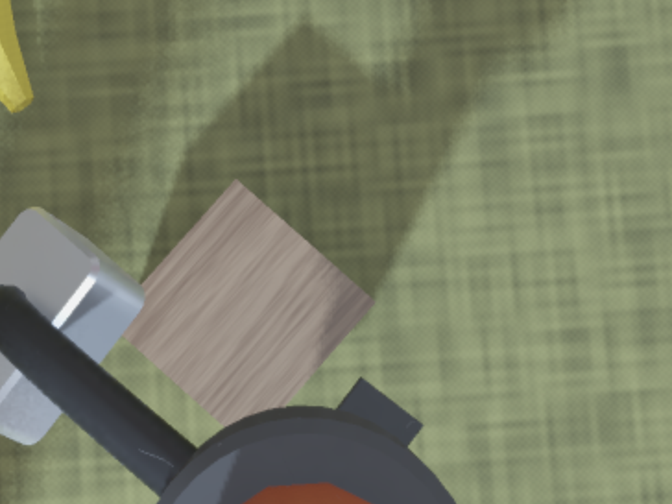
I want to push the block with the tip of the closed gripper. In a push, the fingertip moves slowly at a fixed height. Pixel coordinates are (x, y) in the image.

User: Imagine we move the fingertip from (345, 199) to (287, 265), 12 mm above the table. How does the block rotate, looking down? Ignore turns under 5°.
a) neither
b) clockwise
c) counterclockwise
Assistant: a
